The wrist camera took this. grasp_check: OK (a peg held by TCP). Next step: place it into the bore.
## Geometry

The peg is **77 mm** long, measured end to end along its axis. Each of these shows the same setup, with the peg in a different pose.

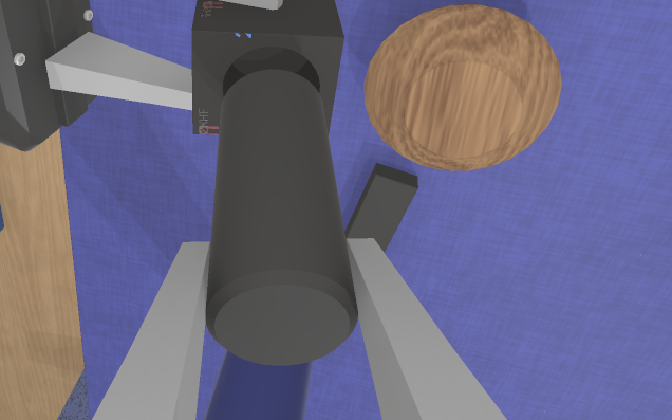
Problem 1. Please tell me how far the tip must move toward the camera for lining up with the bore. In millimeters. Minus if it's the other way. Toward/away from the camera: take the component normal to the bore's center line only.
-0.1
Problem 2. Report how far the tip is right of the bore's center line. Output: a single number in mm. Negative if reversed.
-0.1
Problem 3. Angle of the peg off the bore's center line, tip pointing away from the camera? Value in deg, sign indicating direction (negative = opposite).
0.0
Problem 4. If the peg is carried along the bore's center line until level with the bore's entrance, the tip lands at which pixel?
[271, 89]

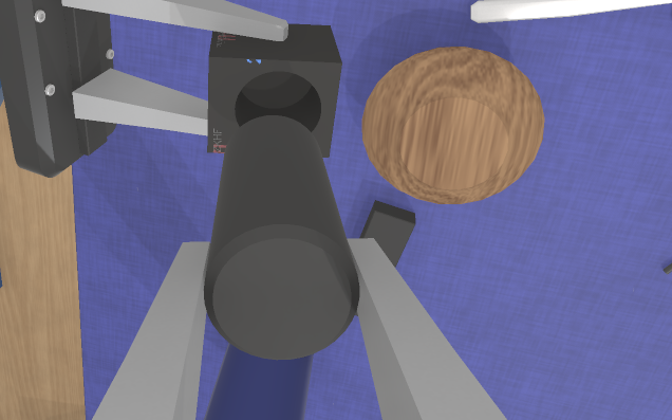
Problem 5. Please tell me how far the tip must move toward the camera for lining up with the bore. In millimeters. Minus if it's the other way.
1.6
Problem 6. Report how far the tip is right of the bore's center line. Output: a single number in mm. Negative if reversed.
-3.1
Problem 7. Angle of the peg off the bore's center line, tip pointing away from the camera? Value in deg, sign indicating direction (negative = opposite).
13.0
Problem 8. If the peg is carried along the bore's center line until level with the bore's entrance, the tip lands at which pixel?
[269, 114]

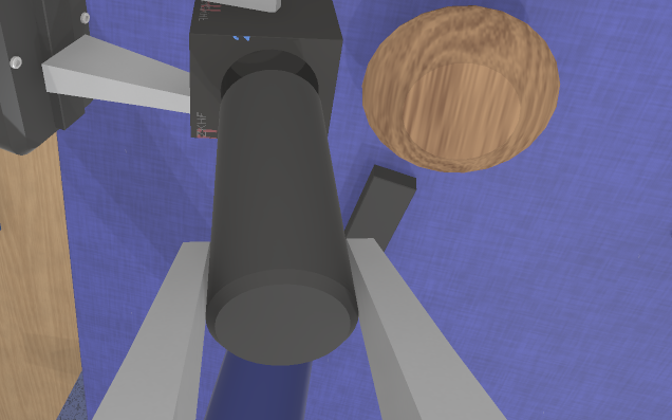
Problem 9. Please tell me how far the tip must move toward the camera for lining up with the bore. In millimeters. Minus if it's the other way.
0.0
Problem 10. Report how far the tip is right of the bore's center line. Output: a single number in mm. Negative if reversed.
0.0
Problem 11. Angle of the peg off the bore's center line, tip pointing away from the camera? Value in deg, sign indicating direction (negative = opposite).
0.1
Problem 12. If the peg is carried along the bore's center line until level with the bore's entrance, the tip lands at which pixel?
[269, 92]

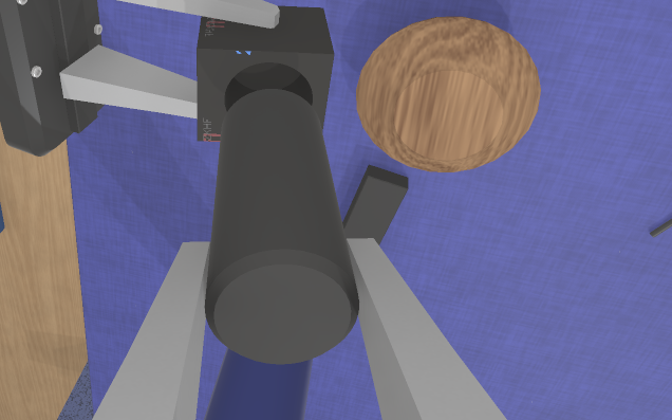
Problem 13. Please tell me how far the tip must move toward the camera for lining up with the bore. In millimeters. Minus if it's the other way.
-6.1
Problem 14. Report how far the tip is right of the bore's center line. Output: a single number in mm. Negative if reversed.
0.3
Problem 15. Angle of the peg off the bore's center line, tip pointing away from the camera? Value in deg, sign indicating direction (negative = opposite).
8.5
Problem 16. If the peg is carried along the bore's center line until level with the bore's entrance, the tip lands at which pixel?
[268, 86]
